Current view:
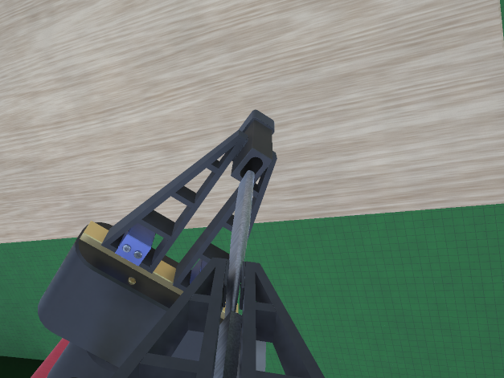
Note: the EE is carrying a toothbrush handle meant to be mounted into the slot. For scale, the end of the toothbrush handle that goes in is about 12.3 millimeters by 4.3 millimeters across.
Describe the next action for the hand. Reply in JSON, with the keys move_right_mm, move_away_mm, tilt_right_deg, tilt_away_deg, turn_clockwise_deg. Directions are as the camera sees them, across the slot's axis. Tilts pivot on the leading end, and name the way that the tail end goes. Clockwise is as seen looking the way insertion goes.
{"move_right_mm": 1.8, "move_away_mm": -2.7, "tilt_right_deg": 1, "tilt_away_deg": -1, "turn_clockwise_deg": 7}
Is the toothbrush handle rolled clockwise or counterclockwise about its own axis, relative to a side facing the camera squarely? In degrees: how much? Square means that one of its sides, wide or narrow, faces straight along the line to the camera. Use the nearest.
clockwise, 21.0 degrees
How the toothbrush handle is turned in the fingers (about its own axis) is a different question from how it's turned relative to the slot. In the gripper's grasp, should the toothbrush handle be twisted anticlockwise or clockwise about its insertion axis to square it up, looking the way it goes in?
Anticlockwise
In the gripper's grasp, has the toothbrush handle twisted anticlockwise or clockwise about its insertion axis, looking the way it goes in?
Clockwise
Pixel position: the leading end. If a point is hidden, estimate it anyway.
(247, 175)
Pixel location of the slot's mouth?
(251, 168)
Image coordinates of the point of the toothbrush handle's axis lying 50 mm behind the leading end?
(238, 242)
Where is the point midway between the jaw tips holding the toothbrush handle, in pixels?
(235, 270)
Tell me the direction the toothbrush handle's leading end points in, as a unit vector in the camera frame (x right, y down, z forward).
[0.18, -0.45, 0.87]
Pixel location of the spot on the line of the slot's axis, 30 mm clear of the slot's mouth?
(248, 202)
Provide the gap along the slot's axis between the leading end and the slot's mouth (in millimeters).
3 mm
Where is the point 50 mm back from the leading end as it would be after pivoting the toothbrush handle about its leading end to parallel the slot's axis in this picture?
(241, 241)
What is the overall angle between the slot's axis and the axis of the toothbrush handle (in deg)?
1.5 degrees
